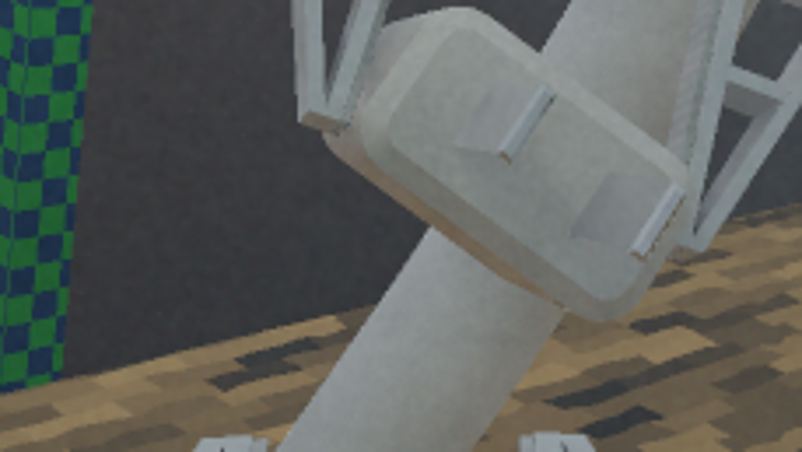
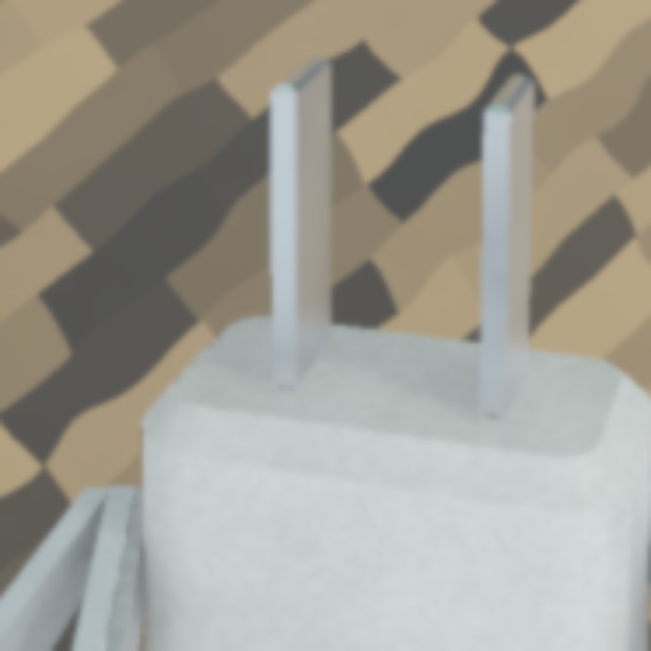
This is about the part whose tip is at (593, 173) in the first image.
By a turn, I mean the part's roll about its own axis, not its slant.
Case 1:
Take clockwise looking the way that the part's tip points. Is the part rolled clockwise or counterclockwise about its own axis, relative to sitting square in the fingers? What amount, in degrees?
16° counterclockwise
